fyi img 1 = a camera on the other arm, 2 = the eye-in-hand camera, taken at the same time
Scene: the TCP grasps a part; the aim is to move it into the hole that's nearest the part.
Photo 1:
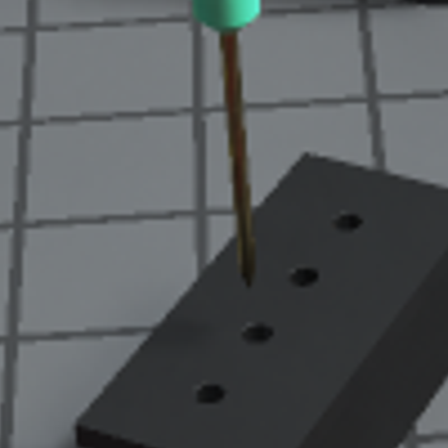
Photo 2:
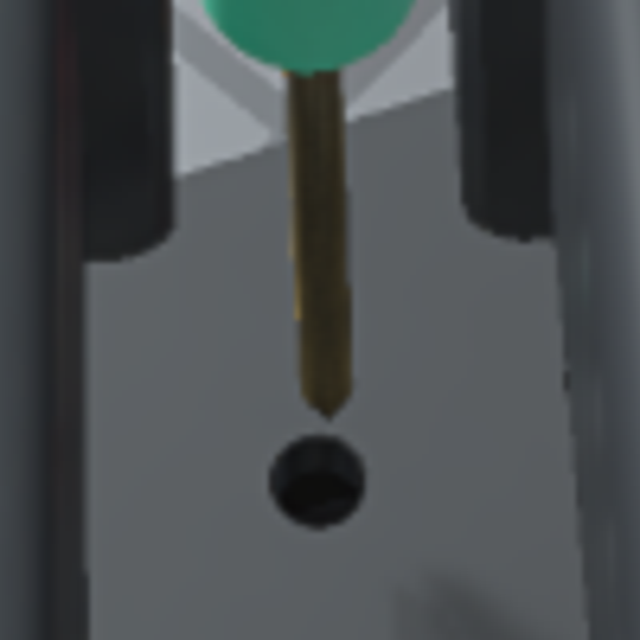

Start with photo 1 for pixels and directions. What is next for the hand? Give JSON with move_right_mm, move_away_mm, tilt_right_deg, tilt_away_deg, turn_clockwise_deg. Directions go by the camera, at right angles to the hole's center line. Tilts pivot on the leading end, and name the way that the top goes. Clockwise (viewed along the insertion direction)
{"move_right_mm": 0.4, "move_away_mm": 0.1, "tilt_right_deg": 0, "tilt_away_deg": 0, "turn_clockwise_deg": 0}
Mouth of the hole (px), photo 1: (257, 333)
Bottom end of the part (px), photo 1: (249, 288)
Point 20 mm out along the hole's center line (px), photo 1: (244, 179)
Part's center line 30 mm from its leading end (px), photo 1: (229, 42)
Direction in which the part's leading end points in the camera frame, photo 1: [0.05, 0.69, 0.72]
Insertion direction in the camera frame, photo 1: [0.05, 0.69, 0.72]
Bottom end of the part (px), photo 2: (327, 417)
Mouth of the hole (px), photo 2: (318, 481)
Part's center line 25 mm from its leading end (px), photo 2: (314, 98)
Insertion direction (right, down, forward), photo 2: [0.01, 0.59, 0.80]
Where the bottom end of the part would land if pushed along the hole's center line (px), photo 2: (330, 486)
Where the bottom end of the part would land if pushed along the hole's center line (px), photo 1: (253, 334)
